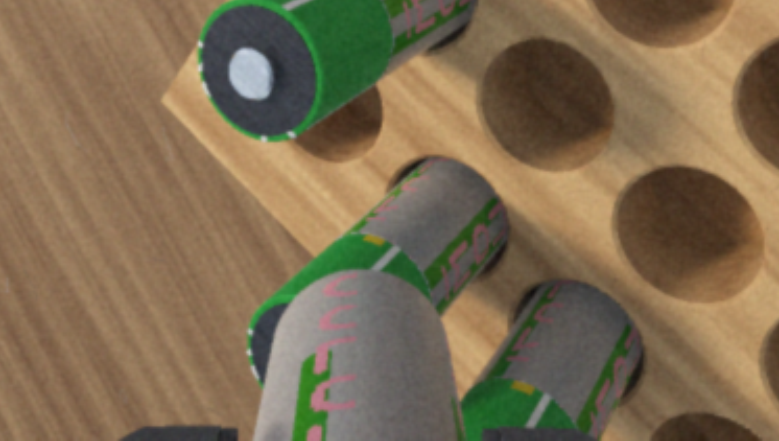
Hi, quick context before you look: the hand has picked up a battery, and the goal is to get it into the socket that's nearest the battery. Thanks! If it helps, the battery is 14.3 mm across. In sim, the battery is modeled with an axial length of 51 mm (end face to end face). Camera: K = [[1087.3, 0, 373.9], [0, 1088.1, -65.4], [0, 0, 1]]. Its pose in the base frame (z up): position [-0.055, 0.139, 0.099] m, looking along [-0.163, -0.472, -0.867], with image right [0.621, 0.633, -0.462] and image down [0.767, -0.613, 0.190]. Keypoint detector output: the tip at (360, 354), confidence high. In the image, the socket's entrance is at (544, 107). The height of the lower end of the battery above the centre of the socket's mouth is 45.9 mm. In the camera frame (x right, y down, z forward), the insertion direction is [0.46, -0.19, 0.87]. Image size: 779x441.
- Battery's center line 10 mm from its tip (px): (360, 414)
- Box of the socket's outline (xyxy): [479, 40, 612, 173]
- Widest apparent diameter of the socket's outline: 143 px
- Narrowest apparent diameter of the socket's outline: 123 px
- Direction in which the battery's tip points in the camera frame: [-0.01, -0.04, 1.00]
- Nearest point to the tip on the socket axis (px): (356, 295)
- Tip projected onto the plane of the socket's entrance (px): (545, 149)

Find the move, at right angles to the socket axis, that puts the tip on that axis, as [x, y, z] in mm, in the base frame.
[-3.9, 3.4, 0.0]

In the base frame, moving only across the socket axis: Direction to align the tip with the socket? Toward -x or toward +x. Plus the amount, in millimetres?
-x, 3.9 mm

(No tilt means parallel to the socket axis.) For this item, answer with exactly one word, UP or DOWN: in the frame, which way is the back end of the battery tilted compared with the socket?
UP

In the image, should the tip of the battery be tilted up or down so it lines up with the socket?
up

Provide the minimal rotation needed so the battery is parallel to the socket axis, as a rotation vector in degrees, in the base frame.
[27, -12, 0]

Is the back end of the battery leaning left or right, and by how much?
Right, 28°

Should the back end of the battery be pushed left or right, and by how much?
Left, 28°

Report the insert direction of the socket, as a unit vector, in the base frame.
[0.00, 0.00, -1.00]

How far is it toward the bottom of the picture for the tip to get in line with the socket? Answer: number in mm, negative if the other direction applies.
-5.2
